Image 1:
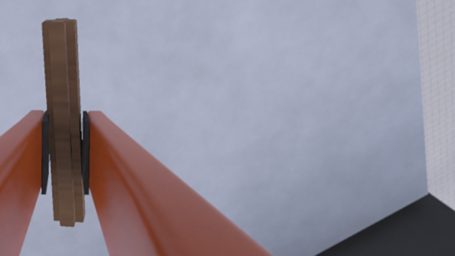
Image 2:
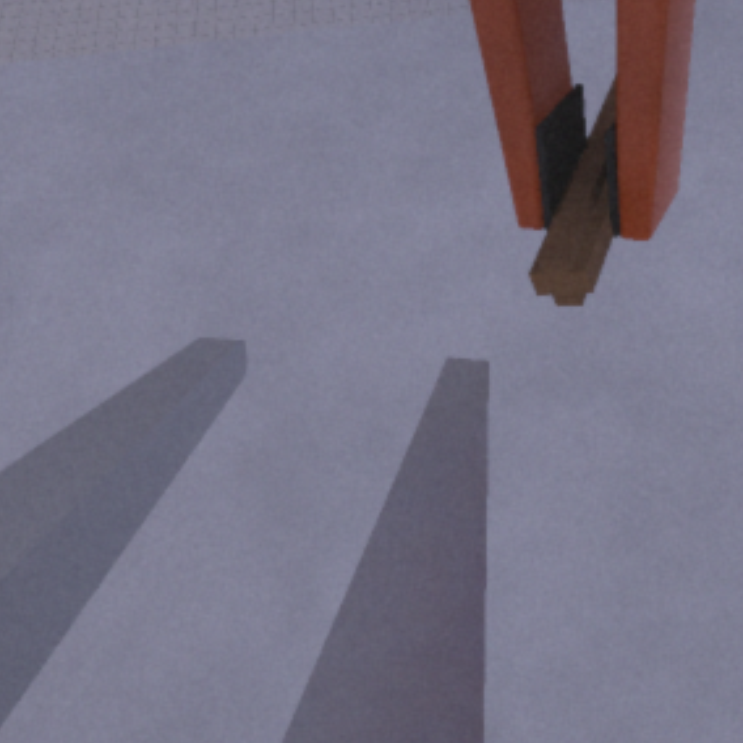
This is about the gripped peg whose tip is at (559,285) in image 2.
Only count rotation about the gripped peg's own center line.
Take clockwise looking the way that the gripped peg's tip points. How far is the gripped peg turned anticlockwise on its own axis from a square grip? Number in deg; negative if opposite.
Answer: -10
